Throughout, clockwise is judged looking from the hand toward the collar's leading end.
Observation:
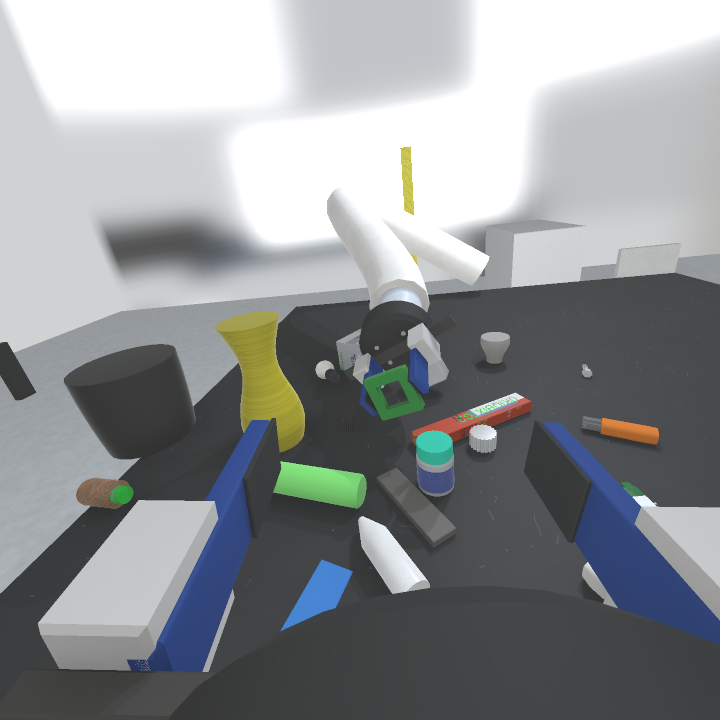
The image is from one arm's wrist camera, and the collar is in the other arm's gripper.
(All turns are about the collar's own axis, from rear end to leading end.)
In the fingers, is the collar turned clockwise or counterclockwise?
counterclockwise
